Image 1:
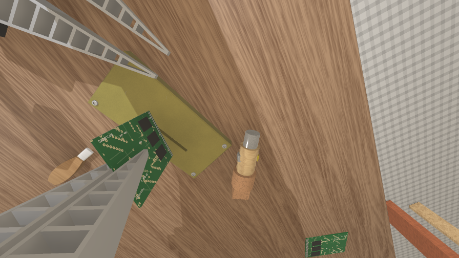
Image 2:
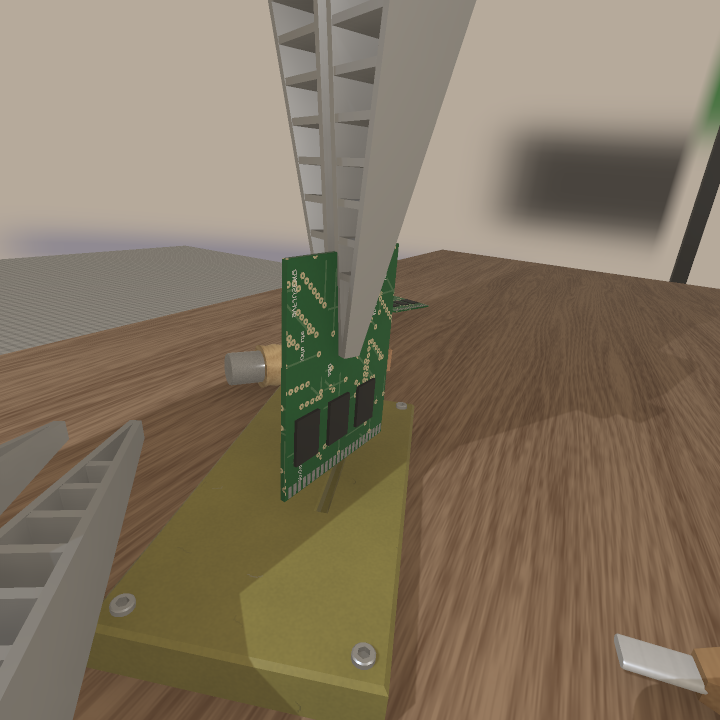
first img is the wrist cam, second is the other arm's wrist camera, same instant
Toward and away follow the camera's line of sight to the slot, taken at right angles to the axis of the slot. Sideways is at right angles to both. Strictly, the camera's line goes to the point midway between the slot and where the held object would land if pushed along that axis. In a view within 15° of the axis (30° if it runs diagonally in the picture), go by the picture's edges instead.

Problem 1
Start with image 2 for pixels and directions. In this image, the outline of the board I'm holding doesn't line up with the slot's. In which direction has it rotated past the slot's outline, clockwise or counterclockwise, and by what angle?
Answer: Clockwise, 26°.
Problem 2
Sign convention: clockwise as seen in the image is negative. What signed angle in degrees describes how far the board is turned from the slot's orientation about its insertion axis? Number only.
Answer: -26
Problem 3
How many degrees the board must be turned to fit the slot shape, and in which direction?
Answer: 26° counterclockwise
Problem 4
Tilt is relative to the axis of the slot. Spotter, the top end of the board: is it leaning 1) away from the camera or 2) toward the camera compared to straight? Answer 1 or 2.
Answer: 2
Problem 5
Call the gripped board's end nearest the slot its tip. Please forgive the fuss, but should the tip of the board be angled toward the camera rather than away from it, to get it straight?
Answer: Yes
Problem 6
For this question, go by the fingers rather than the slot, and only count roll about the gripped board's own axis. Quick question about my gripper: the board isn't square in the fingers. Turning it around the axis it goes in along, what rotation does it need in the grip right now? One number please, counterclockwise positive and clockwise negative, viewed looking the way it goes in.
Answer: -19°
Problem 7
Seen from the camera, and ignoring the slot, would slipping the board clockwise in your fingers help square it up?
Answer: Yes
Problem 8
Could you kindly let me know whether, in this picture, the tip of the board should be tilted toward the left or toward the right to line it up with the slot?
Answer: The tip should be tilted toward the left.
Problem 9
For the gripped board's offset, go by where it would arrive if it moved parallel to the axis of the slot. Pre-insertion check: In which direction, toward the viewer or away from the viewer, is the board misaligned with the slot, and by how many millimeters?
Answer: Toward the viewer, 5.1 mm
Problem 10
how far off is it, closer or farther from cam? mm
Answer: closer, 5.1 mm
